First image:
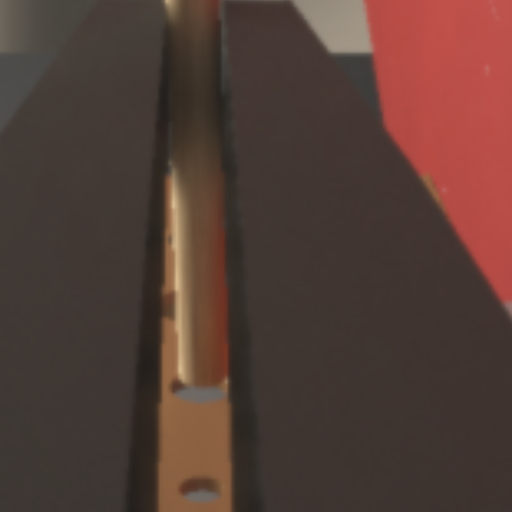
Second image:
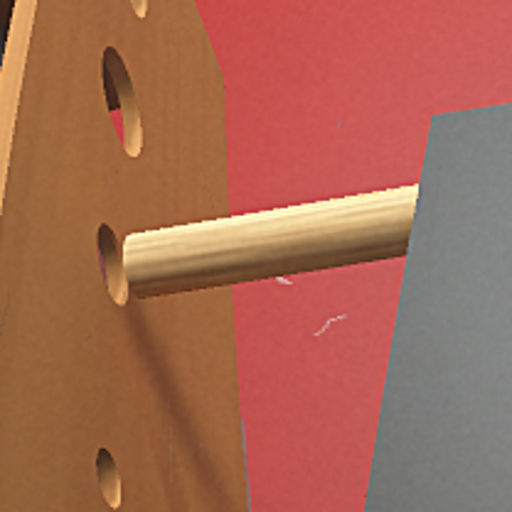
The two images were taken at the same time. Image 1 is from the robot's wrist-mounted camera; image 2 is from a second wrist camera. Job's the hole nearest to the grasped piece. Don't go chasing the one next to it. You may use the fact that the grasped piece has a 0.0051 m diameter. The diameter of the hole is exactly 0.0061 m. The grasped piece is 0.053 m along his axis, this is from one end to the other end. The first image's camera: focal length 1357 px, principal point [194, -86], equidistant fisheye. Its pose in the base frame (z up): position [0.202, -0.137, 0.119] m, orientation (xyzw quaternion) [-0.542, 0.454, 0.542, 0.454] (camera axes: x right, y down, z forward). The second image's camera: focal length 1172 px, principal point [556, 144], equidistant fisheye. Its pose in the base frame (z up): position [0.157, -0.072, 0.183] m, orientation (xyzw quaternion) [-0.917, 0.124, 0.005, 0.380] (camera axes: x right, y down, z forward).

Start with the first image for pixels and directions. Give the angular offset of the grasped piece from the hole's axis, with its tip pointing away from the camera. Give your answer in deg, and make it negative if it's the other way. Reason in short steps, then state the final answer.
If it were straight, the grasped piece would be seen about 60° from end-on
It's seen about 54° from end-on
Its back end leans 60 - 54 = 6° closer to the camera, so its tip points farther from the camera
Answer: +6
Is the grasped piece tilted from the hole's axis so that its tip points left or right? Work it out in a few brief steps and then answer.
Tip at [203, 373]
30 mm back along its center line: [195, 117]
If it were straight, that would be at [204, 105]
The difference has a component of 8.2 px left
At about 10.39 px/mm, that's 8.2 / 10.39 = 0.8 mm
Its back end leans asin(0.8 / 30) = 2° that way, so its tip points right
Answer: Right
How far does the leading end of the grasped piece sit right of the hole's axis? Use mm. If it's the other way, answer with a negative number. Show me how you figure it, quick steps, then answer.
Tip at [203, 373], hole at [201, 386]
Gap along the axis ≈ 1.9 mm
Pushed straight in, it lands at [203, 389]
Its miss has a component of 2.5 px right
Scale that way ≈ 9.49 px/mm
Offset = 2.5 / 9.49 = 0.3 mm
Answer: +0.3
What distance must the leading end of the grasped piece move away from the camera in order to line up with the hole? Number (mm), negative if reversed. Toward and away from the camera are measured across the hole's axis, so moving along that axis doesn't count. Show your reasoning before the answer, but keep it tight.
The first image: tip at [203, 373], hole at [201, 386]
The second image: tip at [136, 266], hole at [112, 264]
Let g be the gap along the axis, d the offset away from the first image's camera, and s the offset to the right in the first image
s ≈ 0.3 mm
In the first image it looks 1.4 mm out along the axis: 0.86 g + 0.5 d = 1.4
In the second image it looks 0.6 mm across the axis (down is positive): -0.72 d + 0.7 s = 0.6
Solving: g = 1.9 mm, d = -0.5 mm
Answer: +0.5
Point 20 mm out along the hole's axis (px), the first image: [201, 215]
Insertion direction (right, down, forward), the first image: [0.00, 0.98, 0.18]
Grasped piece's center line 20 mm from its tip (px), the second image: [382, 225]
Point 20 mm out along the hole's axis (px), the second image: [356, 206]
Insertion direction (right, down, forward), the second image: [-0.97, 0.23, -0.09]
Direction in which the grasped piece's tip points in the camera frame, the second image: [-0.98, 0.17, 0.01]
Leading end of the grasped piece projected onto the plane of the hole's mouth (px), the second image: [113, 271]
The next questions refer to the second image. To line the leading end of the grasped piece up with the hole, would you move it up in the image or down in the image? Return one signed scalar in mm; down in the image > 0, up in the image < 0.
-0.6
